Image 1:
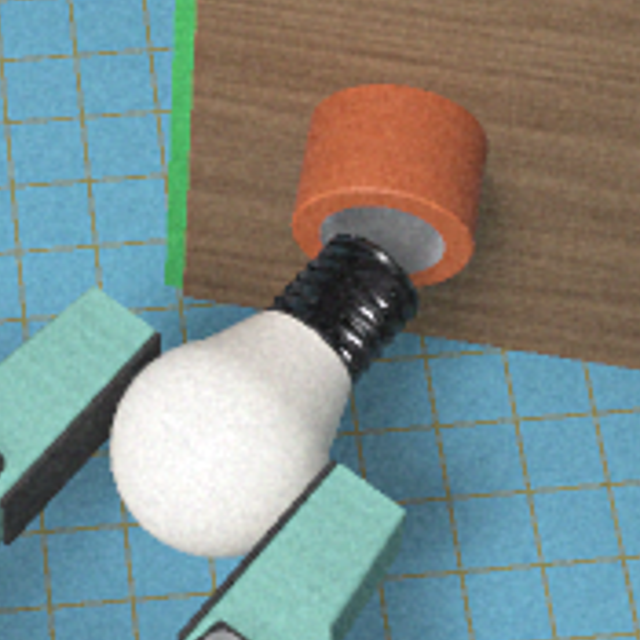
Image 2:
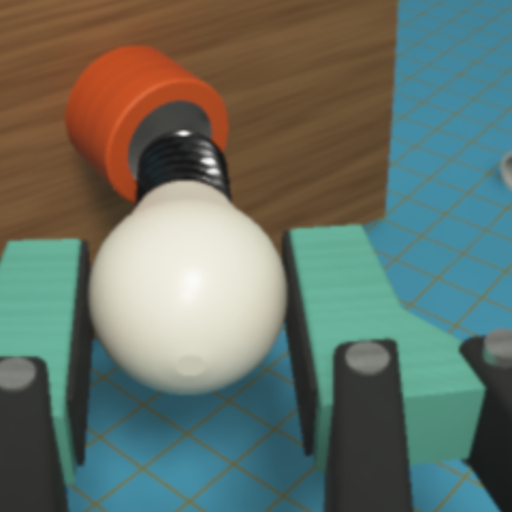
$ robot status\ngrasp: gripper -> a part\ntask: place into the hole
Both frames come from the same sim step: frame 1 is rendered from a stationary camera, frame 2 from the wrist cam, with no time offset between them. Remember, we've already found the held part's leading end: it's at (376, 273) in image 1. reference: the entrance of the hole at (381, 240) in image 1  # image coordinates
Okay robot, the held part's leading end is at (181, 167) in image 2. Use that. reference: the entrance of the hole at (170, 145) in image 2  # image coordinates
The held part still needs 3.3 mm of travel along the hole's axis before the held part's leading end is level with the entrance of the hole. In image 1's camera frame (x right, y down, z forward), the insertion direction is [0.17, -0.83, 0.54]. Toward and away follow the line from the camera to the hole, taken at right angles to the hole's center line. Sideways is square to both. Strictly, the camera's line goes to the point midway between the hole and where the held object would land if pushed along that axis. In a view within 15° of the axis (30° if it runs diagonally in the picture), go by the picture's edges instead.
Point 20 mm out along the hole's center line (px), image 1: (358, 386)
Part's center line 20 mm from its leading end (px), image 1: (271, 389)
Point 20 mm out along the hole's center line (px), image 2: (243, 206)
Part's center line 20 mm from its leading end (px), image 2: (185, 248)
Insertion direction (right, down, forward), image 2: [-0.49, -0.34, 0.80]
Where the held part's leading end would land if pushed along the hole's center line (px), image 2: (171, 157)
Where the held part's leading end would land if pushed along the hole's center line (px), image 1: (379, 250)
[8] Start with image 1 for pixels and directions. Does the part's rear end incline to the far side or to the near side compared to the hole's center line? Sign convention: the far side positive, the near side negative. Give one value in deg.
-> 2
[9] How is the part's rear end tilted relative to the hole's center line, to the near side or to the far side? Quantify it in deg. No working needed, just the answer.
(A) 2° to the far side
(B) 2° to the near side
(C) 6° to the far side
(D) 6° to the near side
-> A
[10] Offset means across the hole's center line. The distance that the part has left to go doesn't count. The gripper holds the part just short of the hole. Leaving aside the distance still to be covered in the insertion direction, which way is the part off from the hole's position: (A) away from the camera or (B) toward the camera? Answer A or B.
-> A
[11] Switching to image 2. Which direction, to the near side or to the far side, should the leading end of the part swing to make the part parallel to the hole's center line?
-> Near side
